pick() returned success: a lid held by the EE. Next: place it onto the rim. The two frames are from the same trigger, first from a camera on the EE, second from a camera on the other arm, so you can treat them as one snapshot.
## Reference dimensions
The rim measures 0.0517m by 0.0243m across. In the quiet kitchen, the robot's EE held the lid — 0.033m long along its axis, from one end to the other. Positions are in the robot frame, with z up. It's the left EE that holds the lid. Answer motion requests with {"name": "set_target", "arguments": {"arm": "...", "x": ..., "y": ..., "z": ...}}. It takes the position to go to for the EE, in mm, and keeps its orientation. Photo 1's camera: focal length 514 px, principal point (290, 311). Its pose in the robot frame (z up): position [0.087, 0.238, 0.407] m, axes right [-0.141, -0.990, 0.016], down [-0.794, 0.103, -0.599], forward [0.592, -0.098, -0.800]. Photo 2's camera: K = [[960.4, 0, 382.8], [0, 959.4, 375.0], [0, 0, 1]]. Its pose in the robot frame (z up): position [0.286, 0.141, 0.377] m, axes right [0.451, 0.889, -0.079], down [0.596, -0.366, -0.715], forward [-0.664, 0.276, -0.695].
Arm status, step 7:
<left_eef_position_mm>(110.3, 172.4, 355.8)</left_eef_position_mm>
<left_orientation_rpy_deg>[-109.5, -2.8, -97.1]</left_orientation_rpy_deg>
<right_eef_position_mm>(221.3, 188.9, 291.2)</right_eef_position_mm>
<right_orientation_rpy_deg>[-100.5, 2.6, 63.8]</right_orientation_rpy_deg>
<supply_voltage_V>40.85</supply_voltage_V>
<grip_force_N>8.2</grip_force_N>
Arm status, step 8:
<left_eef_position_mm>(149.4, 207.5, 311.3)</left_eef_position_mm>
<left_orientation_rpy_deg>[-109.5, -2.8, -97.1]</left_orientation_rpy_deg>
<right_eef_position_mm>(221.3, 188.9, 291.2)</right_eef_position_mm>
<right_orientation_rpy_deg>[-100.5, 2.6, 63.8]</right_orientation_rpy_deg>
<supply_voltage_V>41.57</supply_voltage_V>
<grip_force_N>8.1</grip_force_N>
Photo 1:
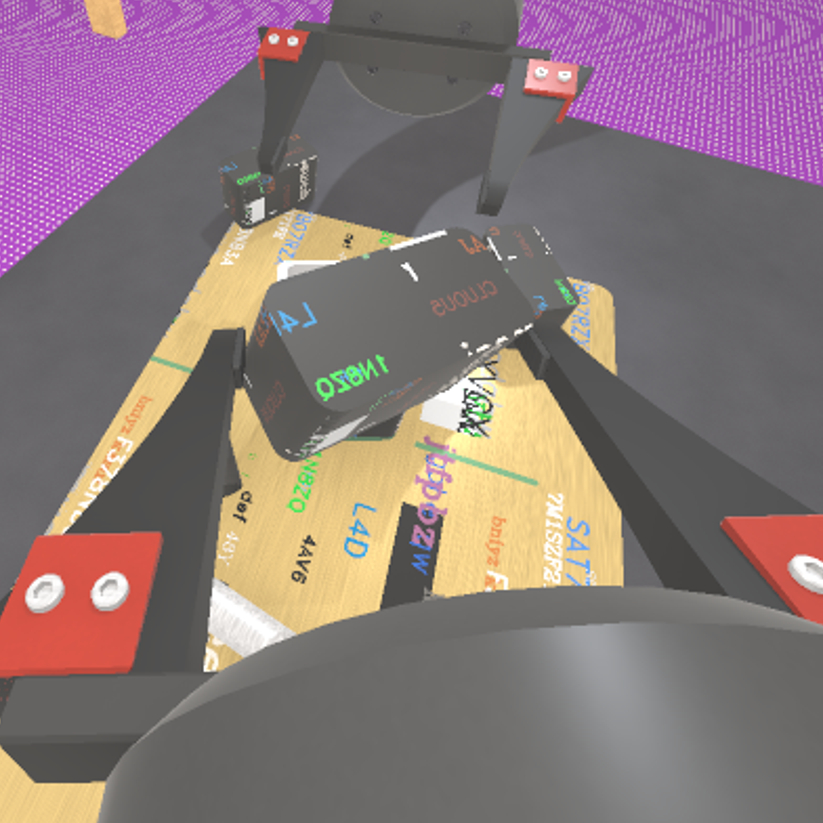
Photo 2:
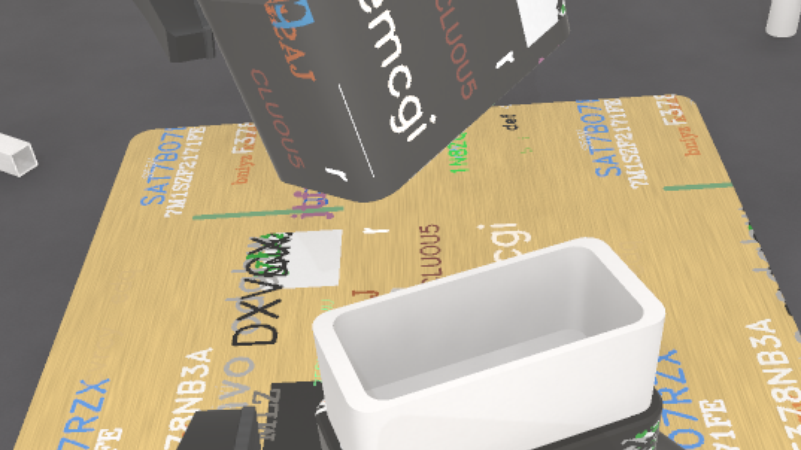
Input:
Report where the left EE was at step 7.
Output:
(110.3, 172.4, 355.8)
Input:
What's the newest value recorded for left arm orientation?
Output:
[-109.5, -2.8, -97.1]
